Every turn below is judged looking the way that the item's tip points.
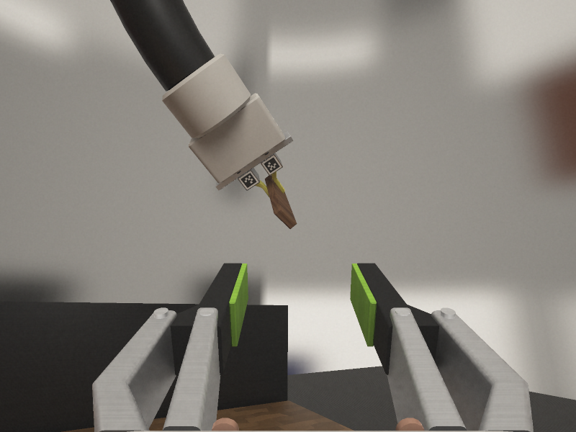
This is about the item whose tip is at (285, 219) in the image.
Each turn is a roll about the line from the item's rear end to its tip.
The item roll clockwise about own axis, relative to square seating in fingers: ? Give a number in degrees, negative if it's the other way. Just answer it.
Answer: 8.3
